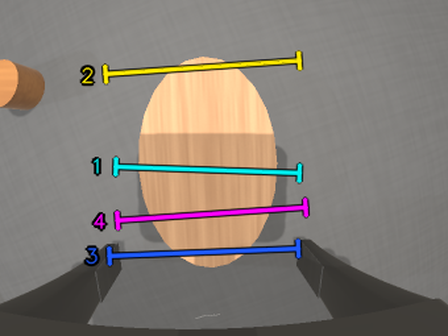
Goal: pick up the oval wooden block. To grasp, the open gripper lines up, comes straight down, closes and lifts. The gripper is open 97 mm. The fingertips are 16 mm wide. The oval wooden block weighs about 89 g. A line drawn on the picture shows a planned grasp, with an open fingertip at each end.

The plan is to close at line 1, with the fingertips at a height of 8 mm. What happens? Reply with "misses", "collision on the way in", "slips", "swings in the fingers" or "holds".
holds
